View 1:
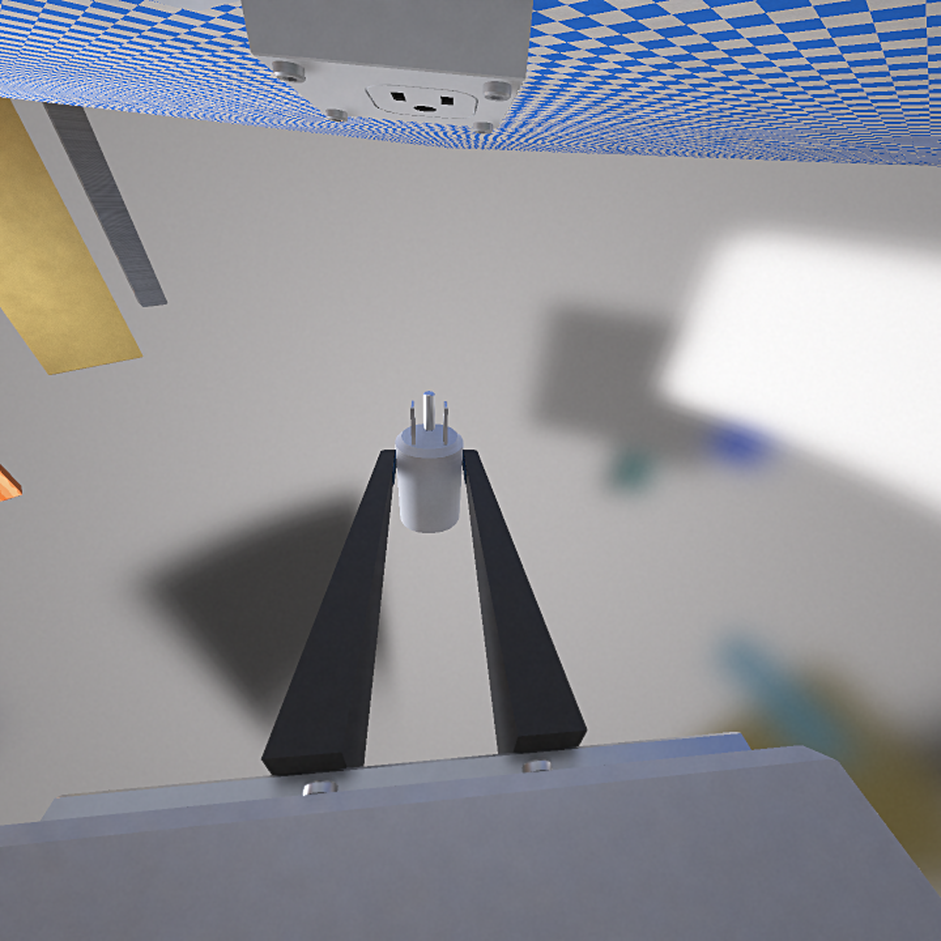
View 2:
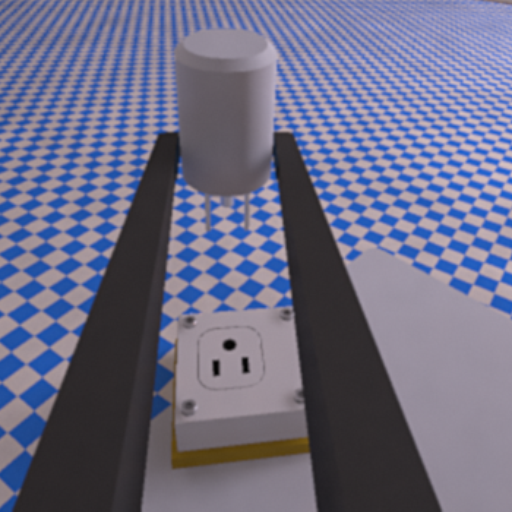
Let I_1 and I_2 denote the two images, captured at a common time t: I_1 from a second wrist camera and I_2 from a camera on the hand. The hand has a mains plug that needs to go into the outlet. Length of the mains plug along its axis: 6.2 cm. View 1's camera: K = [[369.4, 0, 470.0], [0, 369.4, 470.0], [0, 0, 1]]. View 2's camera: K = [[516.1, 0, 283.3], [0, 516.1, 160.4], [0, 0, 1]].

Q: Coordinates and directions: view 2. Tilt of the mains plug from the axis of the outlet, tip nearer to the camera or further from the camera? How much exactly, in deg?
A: 0°
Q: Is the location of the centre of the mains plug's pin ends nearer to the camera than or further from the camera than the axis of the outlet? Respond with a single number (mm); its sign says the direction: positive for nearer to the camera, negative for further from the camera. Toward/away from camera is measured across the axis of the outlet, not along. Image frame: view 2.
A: 3.7
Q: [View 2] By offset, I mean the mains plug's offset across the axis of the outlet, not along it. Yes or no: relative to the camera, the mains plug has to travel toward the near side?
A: No
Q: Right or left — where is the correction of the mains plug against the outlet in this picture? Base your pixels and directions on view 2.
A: Right
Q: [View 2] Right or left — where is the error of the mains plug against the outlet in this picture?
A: Left
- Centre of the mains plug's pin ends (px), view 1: (429, 398)
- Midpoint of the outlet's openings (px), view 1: (424, 103)
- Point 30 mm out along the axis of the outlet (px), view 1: (425, 233)
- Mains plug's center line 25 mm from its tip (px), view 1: (429, 452)
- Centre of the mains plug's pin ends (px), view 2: (227, 215)
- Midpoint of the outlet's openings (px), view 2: (230, 356)
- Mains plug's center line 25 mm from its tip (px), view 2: (226, 154)
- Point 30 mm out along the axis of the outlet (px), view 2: (230, 311)
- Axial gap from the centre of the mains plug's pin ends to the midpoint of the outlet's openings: 84.9 mm
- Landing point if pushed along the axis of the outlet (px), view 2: (228, 363)
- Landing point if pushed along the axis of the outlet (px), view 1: (426, 100)
